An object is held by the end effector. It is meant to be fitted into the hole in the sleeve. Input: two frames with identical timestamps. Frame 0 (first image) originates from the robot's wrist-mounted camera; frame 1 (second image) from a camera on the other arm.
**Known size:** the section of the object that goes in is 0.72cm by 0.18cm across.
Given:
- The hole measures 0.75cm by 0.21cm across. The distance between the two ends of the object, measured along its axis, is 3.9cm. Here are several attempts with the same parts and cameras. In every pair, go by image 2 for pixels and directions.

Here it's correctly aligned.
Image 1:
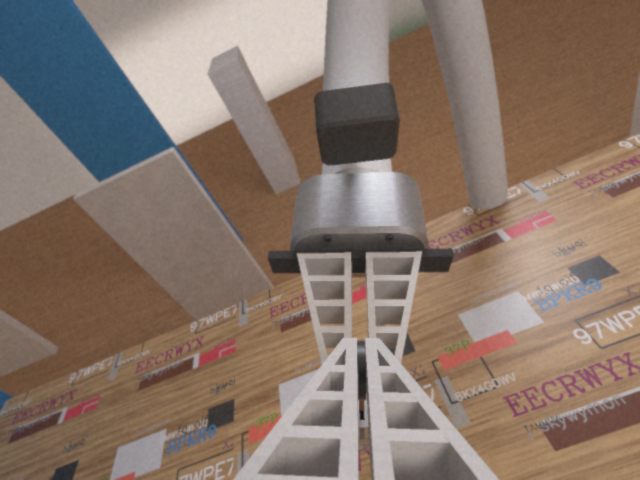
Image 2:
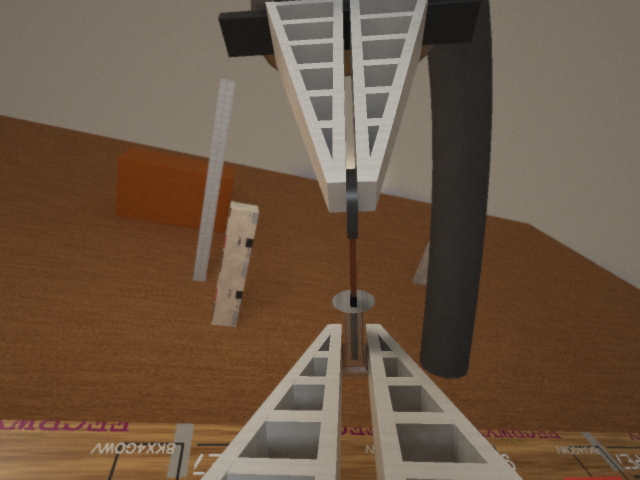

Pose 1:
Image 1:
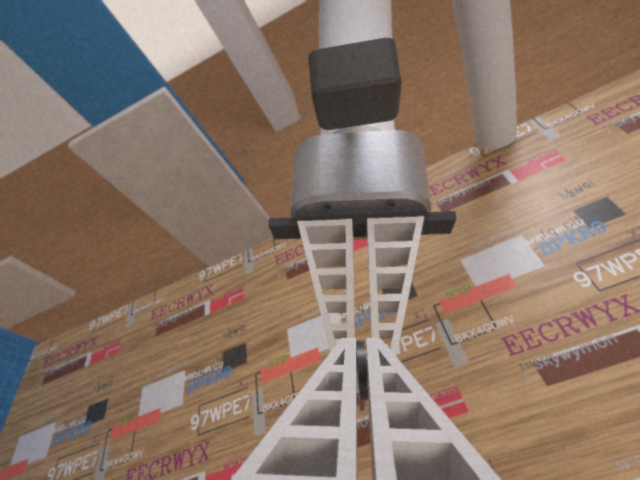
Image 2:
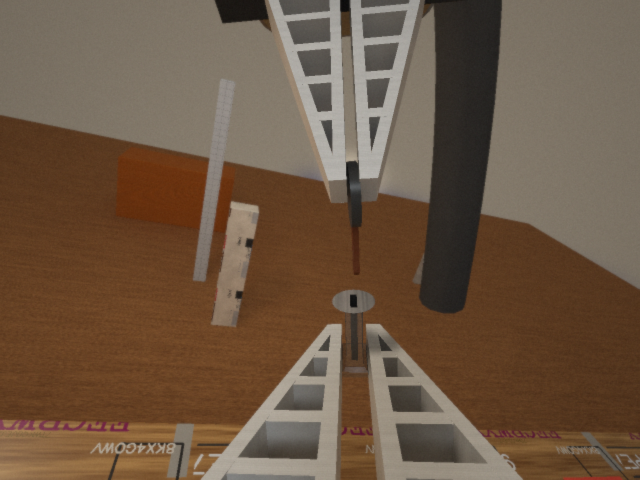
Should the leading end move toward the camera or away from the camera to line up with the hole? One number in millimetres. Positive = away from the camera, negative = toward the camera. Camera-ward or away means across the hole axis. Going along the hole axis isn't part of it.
-13
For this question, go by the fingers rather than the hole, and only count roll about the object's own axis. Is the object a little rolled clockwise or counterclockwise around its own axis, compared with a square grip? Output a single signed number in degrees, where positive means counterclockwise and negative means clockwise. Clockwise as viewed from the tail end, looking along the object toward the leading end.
4
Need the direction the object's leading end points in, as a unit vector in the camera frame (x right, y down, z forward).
[0.08, 0.83, 0.55]

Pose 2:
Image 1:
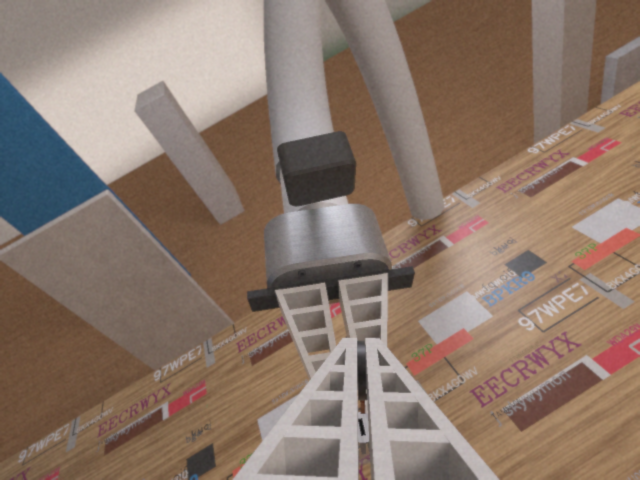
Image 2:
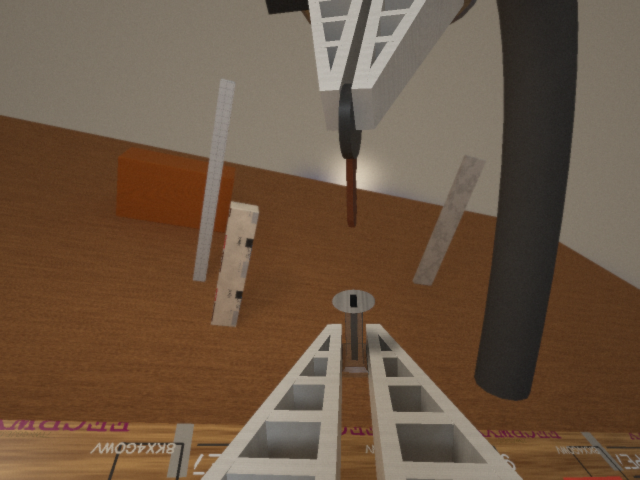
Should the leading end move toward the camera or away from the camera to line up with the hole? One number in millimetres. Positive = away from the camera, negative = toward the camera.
-4
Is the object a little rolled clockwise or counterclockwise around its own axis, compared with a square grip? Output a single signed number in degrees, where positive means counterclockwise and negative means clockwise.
0
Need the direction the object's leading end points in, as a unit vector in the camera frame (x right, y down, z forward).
[0.05, 0.92, 0.40]
